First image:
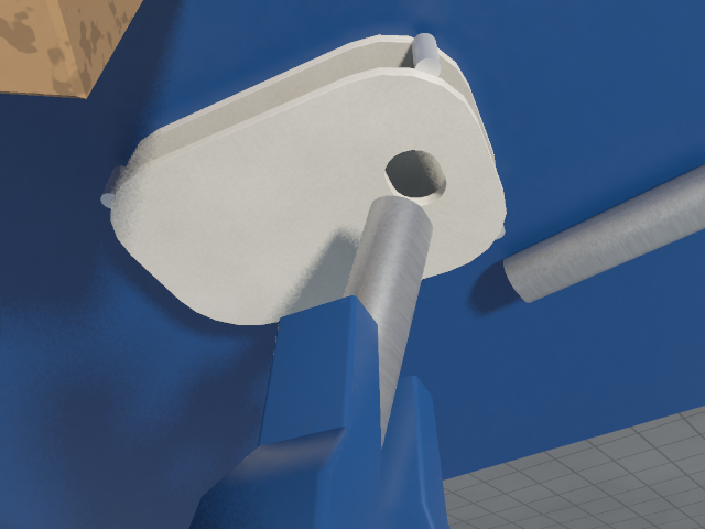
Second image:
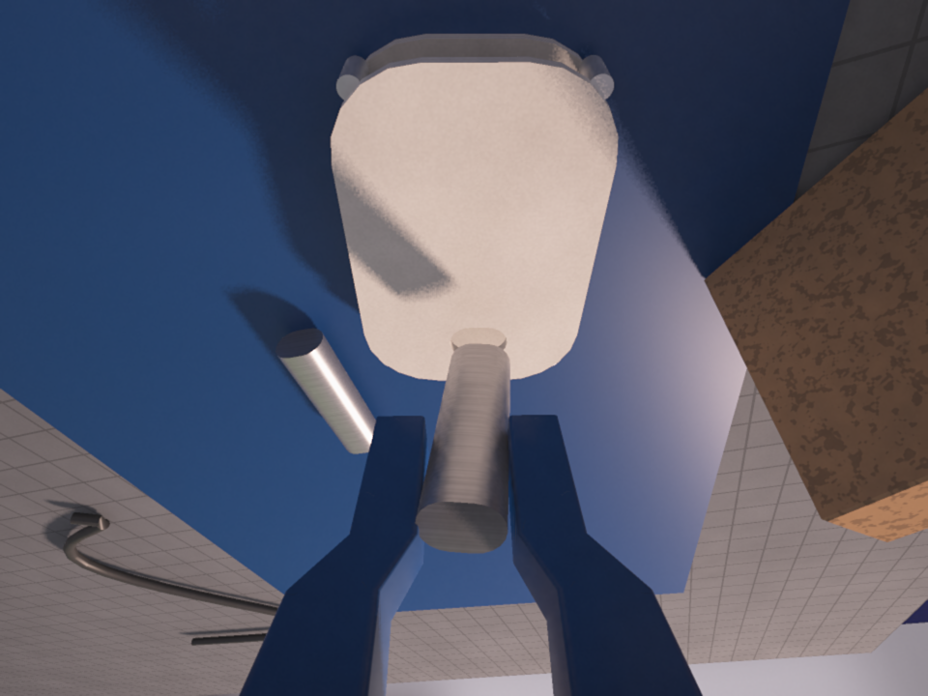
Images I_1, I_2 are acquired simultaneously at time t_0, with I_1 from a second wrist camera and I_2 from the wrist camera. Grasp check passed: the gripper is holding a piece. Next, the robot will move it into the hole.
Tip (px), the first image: (401, 219)
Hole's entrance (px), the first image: (415, 179)
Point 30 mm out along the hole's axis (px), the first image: (426, 282)
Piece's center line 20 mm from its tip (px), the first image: (379, 302)
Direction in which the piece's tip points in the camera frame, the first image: [0.26, -0.84, 0.48]
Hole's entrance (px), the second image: (478, 342)
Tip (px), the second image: (480, 363)
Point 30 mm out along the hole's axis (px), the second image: (481, 432)
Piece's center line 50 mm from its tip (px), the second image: (464, 502)
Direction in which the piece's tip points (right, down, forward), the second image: [0.09, -0.47, 0.88]
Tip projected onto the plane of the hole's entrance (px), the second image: (479, 333)
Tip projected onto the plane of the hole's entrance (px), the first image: (399, 184)

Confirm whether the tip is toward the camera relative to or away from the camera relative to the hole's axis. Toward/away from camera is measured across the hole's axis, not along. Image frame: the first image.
Away

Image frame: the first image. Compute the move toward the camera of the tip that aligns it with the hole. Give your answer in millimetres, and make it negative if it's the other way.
1

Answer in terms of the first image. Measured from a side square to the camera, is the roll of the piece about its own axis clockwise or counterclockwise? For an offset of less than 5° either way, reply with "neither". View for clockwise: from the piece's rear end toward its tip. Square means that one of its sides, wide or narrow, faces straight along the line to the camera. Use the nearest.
Counterclockwise

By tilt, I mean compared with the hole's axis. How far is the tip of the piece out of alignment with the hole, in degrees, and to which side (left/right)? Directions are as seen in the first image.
16.3 degrees, right

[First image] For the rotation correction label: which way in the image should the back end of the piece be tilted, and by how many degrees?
Right, 16.3°

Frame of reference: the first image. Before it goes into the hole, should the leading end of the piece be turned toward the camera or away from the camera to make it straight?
away

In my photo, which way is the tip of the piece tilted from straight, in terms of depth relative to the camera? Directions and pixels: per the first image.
Toward the camera

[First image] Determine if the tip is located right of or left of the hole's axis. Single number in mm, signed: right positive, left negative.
-4

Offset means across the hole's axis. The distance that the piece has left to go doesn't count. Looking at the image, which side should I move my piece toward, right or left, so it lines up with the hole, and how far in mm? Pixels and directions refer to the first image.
Right, 4 mm

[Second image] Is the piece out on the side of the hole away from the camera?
No

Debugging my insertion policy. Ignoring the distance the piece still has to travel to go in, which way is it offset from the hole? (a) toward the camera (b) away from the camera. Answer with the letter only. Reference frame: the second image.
a
